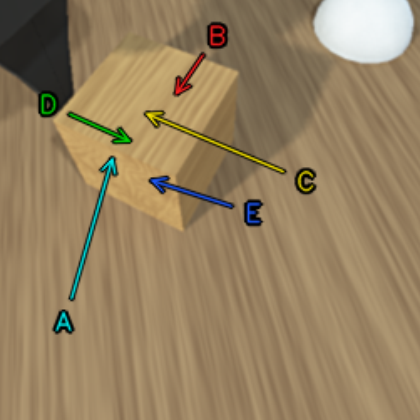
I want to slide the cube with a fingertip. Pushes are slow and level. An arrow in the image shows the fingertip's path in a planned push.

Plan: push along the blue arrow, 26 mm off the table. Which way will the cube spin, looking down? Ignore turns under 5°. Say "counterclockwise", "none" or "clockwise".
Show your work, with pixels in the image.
The push goes from (231, 206) to (152, 180).
In the image, it goes mostly left.
The center of mass is at (156, 132).
The push's line passes below the center of mass.
Pushing left, below the center of mass, turns it clockwise.
Answer: clockwise
